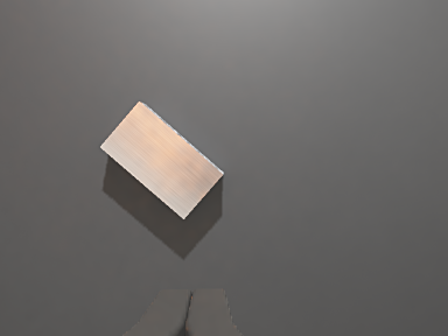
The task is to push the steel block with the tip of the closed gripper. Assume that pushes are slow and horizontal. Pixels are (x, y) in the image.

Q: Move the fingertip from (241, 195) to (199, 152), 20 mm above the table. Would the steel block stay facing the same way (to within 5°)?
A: No
